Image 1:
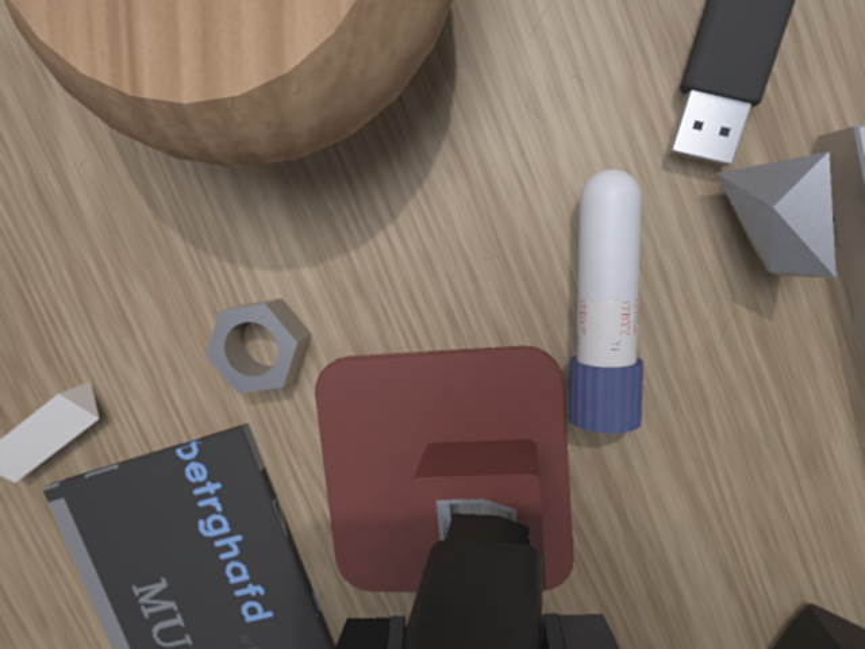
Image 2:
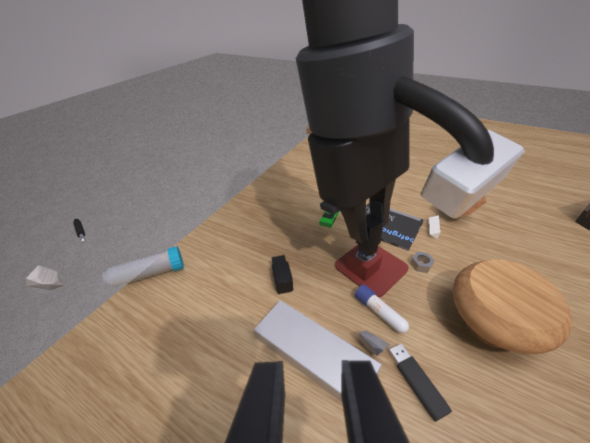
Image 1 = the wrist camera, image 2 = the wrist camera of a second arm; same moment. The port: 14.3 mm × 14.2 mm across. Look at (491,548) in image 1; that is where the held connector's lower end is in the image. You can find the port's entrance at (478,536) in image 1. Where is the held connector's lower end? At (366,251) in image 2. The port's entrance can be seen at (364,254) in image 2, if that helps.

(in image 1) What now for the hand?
Tilt the held connector's tail end 4.0° nearer to the camera, pivoting on its tip. Turn it 2.8° anticlockwise, as seen from its tail end. Move the held connector 2.8 mm to the left and 3.7 mm further from the camera. Then push it straight in.
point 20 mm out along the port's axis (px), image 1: (470,595)
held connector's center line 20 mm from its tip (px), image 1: (480,623)
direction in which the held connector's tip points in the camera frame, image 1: [0.17, -0.24, 0.96]
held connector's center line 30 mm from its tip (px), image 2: (370,226)
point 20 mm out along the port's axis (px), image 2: (367,240)
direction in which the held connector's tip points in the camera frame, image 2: [0.04, 0.81, 0.59]
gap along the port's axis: 10.2 mm
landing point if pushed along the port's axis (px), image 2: (365,258)
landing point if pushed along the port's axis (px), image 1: (493,521)

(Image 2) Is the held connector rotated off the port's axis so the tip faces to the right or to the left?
right
